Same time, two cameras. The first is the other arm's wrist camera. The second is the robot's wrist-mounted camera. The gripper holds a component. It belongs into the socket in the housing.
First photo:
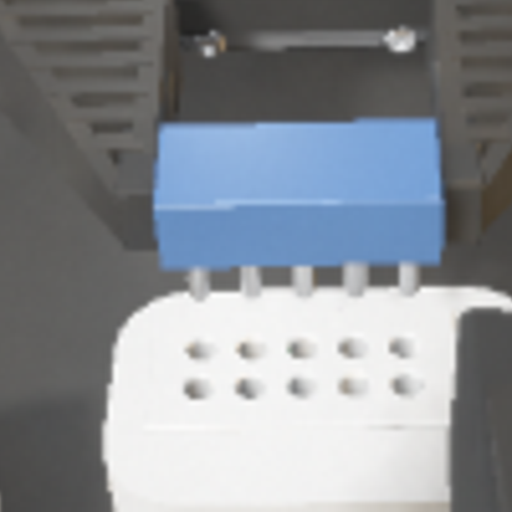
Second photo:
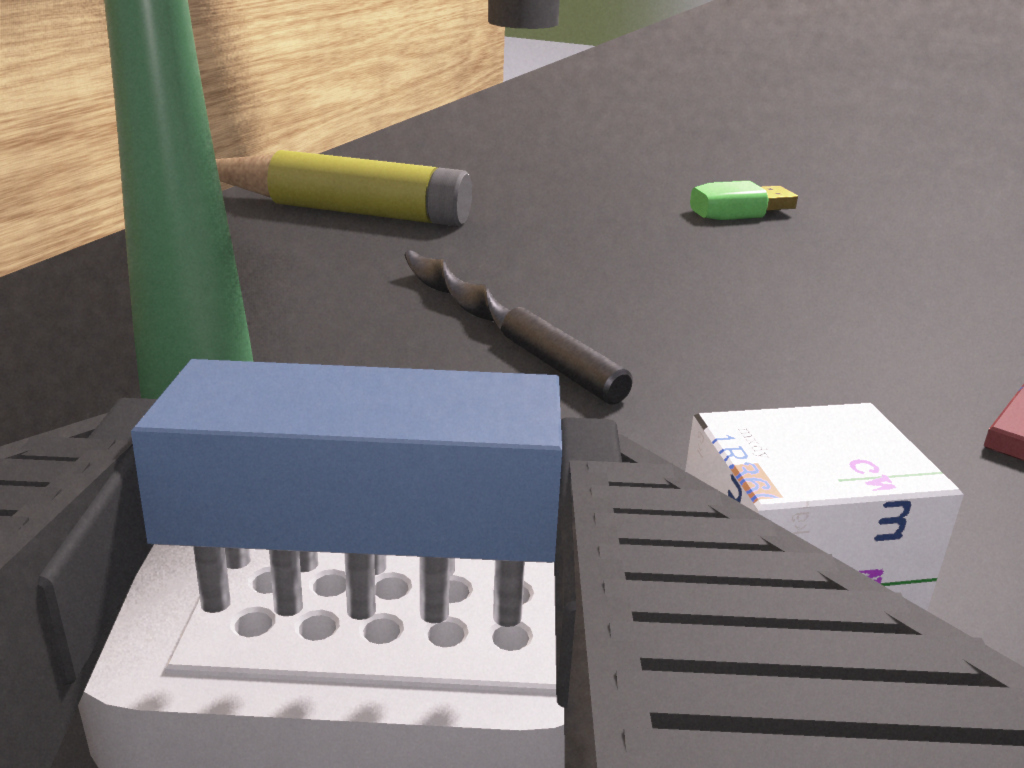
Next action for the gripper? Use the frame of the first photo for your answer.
Swing the component's rear end 3 degrees to the far side, pivoting on its bottom. Shift the component 0.9 mm left and 9.5 mm to the near side. Then slide it straight in.

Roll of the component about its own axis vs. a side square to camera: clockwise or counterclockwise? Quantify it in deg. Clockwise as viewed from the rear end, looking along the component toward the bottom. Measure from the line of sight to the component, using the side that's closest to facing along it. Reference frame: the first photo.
clockwise, 3 degrees
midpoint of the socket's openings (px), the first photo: (303, 365)
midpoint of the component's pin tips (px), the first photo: (304, 272)
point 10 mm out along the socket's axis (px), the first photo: (300, 320)
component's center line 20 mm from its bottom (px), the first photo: (299, 180)
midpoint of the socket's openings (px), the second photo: (386, 606)
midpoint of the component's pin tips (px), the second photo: (367, 588)
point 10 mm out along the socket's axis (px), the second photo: (384, 543)
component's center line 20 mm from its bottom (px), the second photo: (362, 431)
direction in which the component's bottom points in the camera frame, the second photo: [-0.04, 0.90, 0.42]
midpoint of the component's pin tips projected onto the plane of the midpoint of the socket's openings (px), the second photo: (370, 660)
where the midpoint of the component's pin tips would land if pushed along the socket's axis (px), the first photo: (306, 321)

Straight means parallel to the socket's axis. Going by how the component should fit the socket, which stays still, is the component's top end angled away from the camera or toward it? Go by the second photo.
The top end is angled 3 degrees away from the camera.

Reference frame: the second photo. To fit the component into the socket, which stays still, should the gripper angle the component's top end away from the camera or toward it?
Angle the top end 3 degrees toward the camera.

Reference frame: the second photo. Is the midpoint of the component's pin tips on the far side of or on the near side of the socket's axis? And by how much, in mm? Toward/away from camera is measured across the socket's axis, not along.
near side, 9.3 mm

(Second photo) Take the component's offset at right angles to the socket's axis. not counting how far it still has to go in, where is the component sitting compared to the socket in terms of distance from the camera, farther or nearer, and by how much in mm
nearer, 9.3 mm
